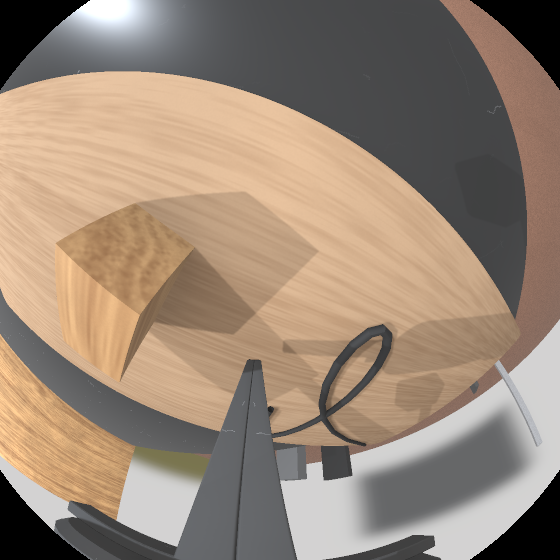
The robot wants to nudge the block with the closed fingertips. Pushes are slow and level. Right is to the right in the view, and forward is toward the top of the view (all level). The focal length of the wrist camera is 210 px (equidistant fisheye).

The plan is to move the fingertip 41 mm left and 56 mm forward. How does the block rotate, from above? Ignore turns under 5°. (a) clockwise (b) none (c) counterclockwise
c
